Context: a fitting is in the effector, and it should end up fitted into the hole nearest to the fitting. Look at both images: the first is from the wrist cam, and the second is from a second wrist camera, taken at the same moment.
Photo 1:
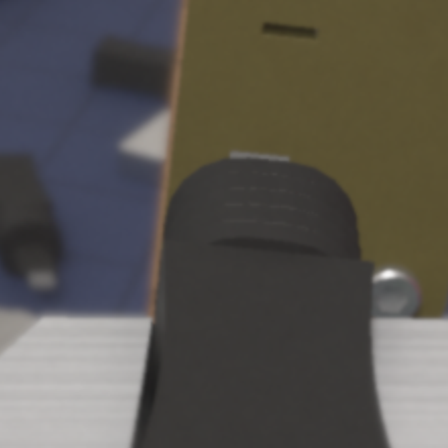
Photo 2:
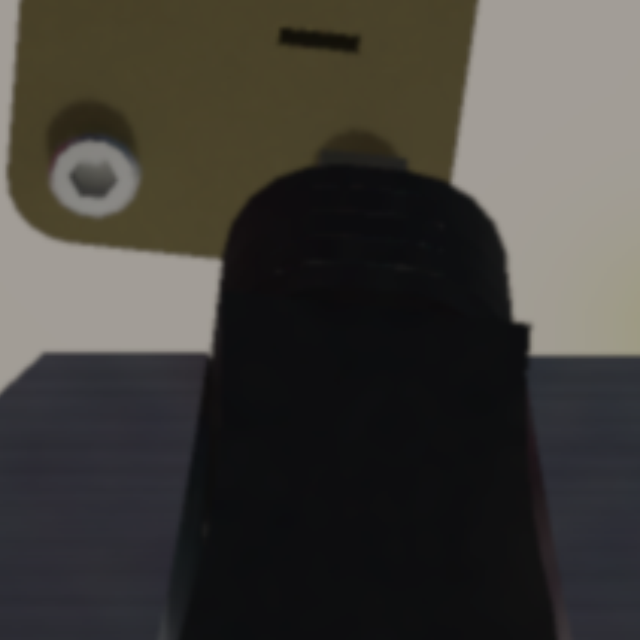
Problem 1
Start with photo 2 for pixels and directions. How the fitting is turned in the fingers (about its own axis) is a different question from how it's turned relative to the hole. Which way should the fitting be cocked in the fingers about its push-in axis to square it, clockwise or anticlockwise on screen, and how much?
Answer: anticlockwise, 6°
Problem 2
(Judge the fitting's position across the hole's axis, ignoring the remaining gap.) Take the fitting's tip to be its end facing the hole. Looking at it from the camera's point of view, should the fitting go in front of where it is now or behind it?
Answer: behind
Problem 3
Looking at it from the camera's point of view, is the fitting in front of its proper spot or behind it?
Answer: front
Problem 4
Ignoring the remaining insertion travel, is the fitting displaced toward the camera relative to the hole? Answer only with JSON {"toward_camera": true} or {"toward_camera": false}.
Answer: {"toward_camera": true}
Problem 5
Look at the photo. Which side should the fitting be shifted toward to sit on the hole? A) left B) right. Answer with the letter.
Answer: A
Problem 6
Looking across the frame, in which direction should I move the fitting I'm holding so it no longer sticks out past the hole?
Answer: To the left.
